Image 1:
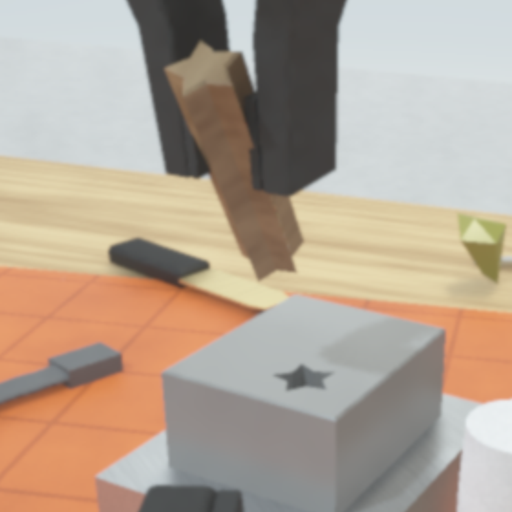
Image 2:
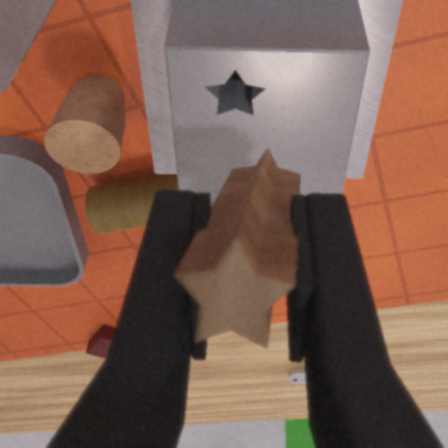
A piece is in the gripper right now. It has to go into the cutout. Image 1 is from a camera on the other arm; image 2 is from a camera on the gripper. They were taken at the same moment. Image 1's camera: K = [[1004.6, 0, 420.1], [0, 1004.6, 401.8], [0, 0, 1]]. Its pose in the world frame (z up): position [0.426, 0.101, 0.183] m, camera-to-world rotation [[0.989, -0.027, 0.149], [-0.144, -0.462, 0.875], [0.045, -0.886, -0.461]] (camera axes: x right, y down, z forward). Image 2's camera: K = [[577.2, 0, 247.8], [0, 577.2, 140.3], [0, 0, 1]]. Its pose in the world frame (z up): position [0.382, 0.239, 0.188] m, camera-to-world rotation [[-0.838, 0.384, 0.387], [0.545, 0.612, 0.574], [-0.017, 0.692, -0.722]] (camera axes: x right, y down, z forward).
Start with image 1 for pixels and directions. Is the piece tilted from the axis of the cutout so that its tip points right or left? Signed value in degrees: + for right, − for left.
12
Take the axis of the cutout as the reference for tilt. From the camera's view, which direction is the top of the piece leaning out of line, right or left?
Left
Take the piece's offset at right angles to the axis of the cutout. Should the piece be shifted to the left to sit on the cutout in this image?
No
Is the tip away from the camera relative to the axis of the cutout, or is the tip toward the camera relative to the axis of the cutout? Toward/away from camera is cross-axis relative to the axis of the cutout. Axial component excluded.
away
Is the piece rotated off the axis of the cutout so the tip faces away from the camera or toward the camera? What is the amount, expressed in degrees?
away, 31°
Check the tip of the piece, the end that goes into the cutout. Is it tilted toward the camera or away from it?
Away from it
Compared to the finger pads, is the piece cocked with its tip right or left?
left
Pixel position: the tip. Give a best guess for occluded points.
[275, 258]
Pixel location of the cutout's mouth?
[304, 378]
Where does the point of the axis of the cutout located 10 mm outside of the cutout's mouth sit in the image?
[303, 338]
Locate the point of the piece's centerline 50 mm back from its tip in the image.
[209, 82]
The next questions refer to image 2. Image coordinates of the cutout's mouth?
[235, 95]
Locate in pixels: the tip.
[265, 181]
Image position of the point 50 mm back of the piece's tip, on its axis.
[236, 287]
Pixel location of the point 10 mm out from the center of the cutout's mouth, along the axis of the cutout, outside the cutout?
[233, 123]
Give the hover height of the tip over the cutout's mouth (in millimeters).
27.7 mm
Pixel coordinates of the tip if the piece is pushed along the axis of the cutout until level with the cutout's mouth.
[265, 96]
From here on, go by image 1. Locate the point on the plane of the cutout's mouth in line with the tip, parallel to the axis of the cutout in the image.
[277, 371]
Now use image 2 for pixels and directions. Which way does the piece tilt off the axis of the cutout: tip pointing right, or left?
right
